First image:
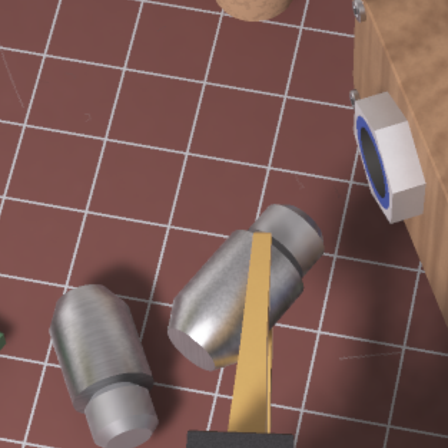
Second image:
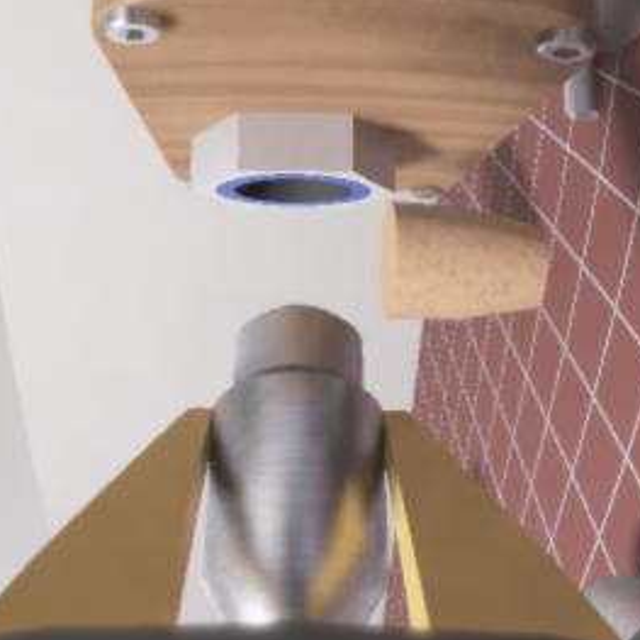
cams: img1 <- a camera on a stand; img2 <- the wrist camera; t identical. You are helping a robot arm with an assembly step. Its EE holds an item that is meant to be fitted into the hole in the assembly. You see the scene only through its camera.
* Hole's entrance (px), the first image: (372,162)
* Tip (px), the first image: (302,222)
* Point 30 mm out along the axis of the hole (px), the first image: (258,197)
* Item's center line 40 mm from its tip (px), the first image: (200,338)
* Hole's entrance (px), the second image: (293,191)
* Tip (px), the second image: (298,330)
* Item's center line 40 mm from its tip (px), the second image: (295,611)
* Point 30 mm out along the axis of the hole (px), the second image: (290,385)
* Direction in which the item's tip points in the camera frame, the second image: [0.01, -0.89, 0.46]
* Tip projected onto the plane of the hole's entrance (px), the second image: (300,177)
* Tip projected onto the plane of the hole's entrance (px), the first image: (386,197)
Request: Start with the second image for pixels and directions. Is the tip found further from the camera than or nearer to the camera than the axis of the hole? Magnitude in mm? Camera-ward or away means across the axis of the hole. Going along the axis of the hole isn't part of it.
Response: Nearer, 9.8 mm
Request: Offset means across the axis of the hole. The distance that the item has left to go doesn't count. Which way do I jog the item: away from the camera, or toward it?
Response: away
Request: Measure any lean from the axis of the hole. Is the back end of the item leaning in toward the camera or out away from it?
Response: toward
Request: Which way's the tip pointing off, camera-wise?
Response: Away from the camera.
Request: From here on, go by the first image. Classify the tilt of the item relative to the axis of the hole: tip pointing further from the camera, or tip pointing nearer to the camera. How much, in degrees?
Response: Further, 17 deg
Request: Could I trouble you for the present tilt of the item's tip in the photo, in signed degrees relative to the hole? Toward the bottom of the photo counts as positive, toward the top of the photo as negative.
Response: -29°
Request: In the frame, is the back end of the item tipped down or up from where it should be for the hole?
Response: down
